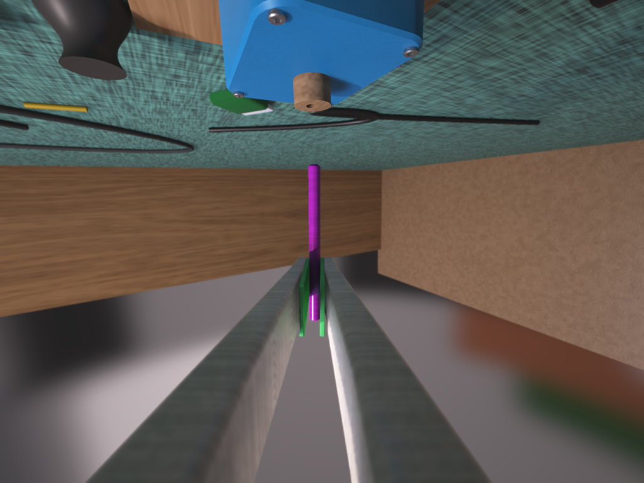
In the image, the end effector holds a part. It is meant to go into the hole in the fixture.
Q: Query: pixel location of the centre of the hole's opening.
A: (312, 106)

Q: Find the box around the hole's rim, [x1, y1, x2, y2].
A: [306, 104, 319, 108]

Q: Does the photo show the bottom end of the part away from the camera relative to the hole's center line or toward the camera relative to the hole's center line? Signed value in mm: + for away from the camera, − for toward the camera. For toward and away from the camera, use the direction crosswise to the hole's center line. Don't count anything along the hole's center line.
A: 1

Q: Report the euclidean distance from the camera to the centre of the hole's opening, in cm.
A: 12.0 cm

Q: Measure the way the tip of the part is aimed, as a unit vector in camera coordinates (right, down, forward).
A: [0.00, -0.99, -0.15]

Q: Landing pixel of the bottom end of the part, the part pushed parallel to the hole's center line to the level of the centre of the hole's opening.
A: (312, 107)

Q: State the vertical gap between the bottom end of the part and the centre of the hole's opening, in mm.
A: 22 mm

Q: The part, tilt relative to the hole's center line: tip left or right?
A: Right

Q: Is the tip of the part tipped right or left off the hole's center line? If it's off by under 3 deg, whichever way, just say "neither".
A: neither

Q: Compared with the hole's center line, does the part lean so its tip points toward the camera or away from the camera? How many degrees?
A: Away, 3 deg

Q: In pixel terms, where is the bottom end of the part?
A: (314, 164)
